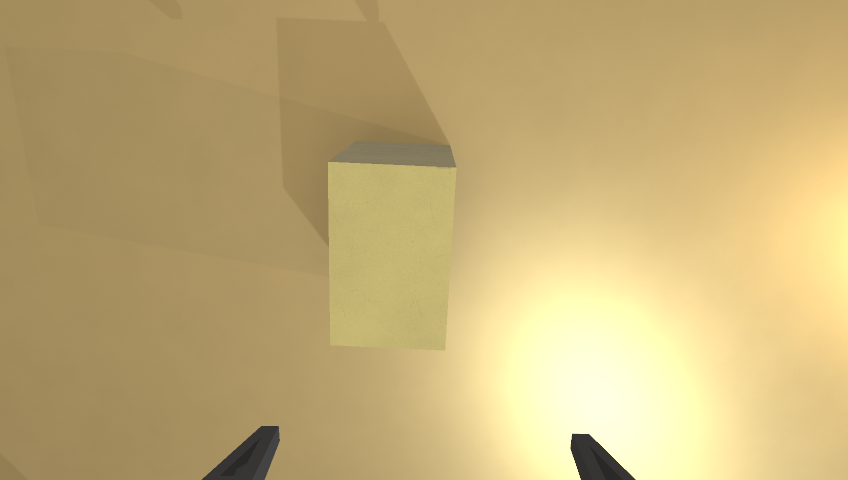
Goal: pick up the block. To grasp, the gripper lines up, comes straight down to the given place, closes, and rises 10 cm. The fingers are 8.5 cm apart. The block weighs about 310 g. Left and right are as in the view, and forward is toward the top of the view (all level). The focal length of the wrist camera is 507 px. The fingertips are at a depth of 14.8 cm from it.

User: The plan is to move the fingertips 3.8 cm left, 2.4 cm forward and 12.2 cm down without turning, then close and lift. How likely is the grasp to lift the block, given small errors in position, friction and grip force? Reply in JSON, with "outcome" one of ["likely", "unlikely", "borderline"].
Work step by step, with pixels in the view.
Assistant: Open fingertips: (270, 234) and (438, 237)
Their height above the table: 4.0 cm
Way in: a finger hits the block at (450, 259).
Answer: {"outcome": "unlikely"}
